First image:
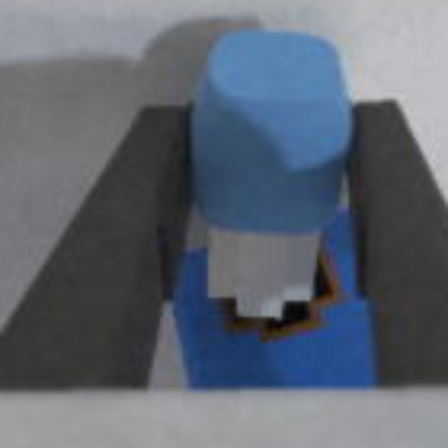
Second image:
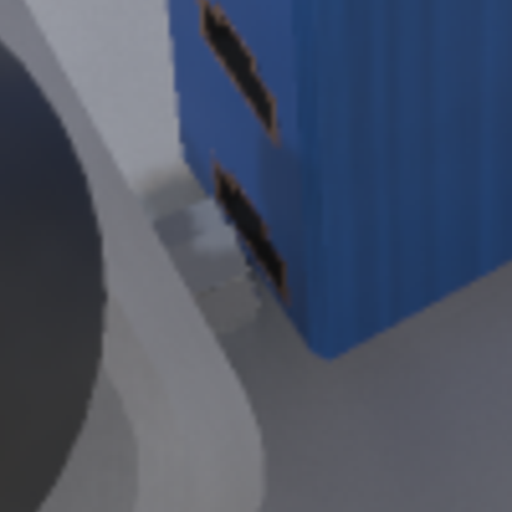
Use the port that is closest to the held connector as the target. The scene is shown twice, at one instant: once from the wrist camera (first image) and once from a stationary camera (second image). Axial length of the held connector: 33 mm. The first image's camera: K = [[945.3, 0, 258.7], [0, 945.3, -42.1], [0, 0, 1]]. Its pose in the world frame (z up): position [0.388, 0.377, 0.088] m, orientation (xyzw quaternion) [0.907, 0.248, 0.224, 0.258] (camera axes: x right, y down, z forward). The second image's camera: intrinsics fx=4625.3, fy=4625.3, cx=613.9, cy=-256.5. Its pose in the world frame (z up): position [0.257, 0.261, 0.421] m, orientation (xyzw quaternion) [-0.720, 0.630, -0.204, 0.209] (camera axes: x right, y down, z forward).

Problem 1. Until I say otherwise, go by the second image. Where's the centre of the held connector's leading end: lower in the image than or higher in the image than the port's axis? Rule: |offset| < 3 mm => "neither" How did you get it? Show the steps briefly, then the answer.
Tip at (236, 258), port at (250, 230)
Gap along the axis ≈ 2.7 mm
Pushed straight in, it lands at (260, 245)
Its miss has a component of 17.6 px toward the bottom of the picture
Scale that way ≈ 10.43 px/mm
Offset = 17.6 / 10.43 = 1.7 mm
Answer: neither
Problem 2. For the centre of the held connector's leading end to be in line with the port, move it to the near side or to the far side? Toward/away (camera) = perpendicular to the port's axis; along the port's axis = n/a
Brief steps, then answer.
The second image: tip at (236, 258), port at (250, 230)
The first image: tip at (259, 275), port at (276, 284)
Let g be the gap along the axis, d the offset away from the second image's camera, and s the offset downward in the second image
s ≈ 1.7 mm
In the second image it looks 2.5 mm out along the axis: 0.98 g + 0.21 d = 2.5
In the first image it looks 1.2 mm out along the axis: 0.54 g + 0.82 d + 0.19 s = 1.2
Solving: g = 2.7 mm, d = -0.7 mm
Answer: far side
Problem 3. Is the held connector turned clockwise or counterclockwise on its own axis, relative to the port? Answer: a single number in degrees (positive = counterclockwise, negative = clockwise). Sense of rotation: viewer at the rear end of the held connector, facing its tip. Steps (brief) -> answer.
Across its tip, its midline runs from (212, 203) to (260, 313)
Matched to the port, that would run from (211, 209) to (260, 307)
So it's rolled about 18° clockwise
Answer: -18
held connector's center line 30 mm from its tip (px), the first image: (273, 89)
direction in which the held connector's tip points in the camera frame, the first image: [-0.04, 0.80, 0.60]
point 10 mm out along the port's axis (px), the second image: (159, 279)
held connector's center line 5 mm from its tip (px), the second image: (187, 278)
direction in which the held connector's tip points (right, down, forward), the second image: [0.90, -0.35, 0.28]
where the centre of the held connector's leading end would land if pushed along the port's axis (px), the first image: (261, 288)
